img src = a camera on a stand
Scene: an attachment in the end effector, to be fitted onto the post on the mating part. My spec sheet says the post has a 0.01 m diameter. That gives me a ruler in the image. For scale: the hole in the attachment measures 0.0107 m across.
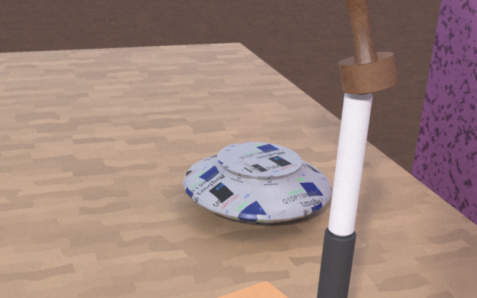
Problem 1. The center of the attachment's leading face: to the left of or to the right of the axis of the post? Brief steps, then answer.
Bottom at (370, 87), post at (359, 91)
Gap along the axis ≈ 3.2 mm
Pushed straight on, it lands at (368, 96)
Its miss has a component of 10.3 px to the right
Scale that way ≈ 2.86 px/mm
Offset = 10.3 / 2.86 = 3.6 mm
Answer: Right
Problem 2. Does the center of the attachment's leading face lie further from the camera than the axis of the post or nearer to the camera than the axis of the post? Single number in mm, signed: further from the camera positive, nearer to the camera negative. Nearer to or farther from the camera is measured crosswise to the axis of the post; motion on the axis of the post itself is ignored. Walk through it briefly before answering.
Bottom at (370, 87), post at (359, 91)
Gap along the axis ≈ 3.2 mm
Pushed straight on, it lands at (368, 96)
Its miss has a component of 3.3 px nearer to the camera
Scale that way ≈ 0.9 px/mm
Offset = 3.3 / 0.9 = 3.7 mm
Answer: -3.7
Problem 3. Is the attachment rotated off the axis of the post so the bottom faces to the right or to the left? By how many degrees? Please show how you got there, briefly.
Bottom at (370, 87)
20 mm back along its center line: (361, 29)
If it were straight, that would be at (377, 30)
The difference has a component of 16.3 px to the left
At about 2.98 px/mm, that's 16.3 / 2.98 = 5.5 mm
Its upper end leans asin(5.5 / 20) = 16° that way, so its bottom points to the right
Answer: 16 degrees right
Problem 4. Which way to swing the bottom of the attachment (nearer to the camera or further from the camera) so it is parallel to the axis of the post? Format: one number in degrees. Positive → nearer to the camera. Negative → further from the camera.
-5
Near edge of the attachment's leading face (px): (368, 93)
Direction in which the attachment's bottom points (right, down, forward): [0.19, 0.93, 0.31]
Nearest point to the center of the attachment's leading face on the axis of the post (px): (360, 82)
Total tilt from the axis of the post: 17 degrees
